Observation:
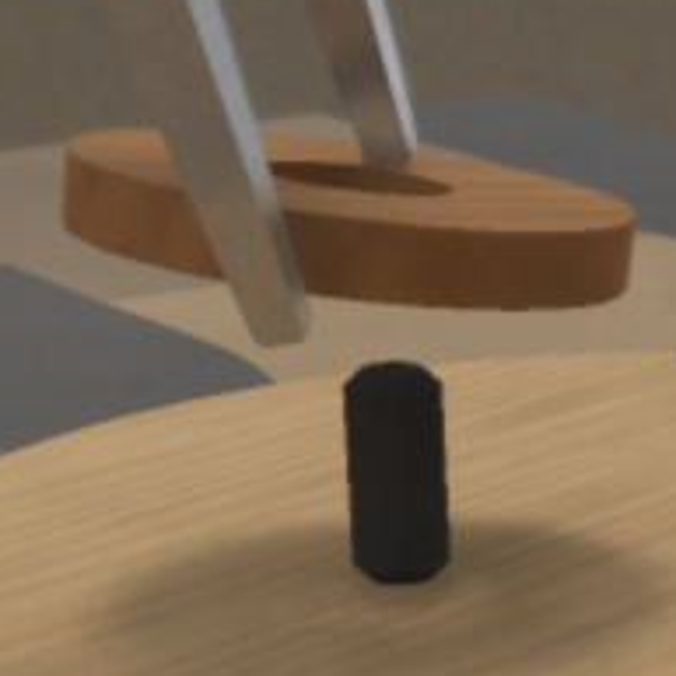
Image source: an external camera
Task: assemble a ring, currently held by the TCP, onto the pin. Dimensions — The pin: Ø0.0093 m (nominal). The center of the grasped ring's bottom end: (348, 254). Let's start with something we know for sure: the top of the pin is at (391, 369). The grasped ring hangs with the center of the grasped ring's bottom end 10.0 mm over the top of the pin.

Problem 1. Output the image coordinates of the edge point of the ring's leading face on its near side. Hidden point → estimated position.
(352, 301)

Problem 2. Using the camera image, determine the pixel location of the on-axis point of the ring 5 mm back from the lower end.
(353, 200)

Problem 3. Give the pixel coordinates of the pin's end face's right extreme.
(424, 368)

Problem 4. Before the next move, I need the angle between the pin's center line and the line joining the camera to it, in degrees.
76

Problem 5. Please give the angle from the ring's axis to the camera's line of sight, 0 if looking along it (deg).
81

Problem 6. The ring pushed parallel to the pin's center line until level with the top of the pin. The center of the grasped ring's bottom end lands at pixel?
(354, 360)

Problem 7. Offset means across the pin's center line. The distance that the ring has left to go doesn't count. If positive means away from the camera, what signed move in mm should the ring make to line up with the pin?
-4 mm

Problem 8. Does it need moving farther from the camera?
No.

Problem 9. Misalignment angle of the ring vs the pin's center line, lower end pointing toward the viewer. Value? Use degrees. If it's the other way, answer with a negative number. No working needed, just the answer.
3

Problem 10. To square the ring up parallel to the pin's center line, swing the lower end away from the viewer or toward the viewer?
away
